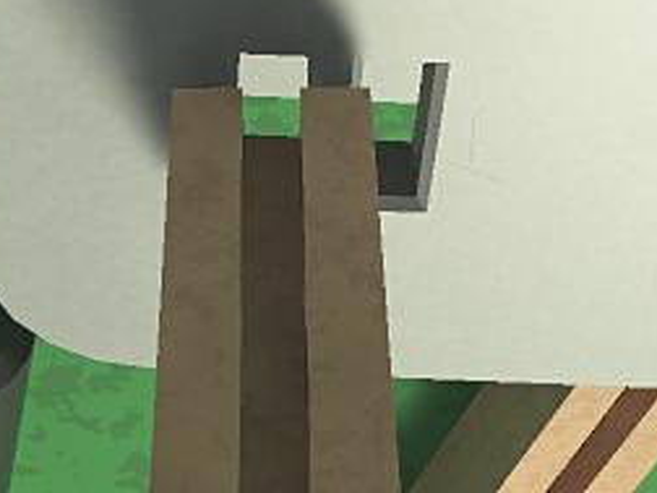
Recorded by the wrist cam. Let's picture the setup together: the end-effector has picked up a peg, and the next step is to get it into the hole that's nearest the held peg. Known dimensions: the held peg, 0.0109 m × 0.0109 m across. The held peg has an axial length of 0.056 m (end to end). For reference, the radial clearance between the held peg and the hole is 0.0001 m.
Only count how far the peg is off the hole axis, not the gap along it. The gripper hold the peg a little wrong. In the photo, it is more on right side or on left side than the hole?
Left side

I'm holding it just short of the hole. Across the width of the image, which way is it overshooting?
To the left.

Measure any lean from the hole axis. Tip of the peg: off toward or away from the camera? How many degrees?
Away, 2°

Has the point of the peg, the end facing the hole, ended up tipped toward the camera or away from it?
Away from it

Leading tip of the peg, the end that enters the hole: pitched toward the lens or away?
Away

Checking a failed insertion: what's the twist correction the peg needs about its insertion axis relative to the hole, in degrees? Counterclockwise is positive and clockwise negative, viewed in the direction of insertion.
-4°
